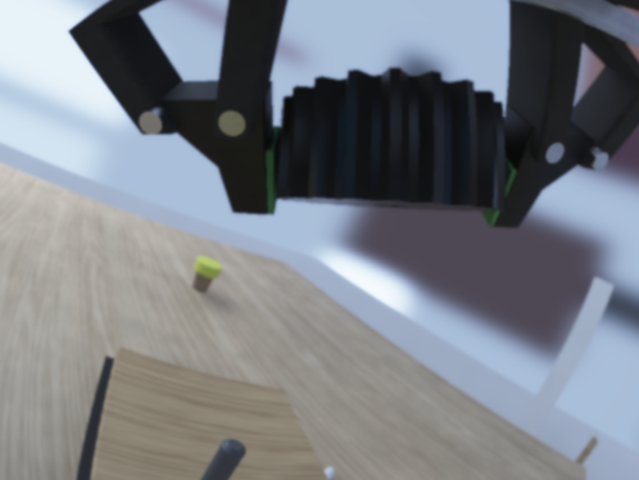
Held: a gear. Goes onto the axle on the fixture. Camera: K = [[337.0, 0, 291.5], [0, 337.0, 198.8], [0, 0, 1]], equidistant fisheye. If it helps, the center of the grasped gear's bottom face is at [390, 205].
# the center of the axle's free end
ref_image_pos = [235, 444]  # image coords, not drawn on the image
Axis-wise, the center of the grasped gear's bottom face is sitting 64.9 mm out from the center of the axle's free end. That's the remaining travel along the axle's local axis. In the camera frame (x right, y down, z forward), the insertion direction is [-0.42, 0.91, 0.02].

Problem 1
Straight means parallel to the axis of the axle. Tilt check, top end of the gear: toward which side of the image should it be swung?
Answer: Right

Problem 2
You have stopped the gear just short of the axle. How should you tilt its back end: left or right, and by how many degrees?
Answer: Right, 22°

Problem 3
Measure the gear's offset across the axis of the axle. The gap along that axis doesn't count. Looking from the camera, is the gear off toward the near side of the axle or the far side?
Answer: Far side

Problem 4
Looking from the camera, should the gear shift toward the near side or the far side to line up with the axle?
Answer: Near side
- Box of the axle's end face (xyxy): [228, 439, 242, 450]
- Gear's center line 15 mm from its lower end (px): [392, 135]
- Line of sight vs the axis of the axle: 47 deg
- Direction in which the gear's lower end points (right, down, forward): [-0.06, 1.00, -0.03]
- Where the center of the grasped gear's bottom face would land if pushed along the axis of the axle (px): [264, 438]
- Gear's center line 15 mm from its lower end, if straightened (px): [417, 142]
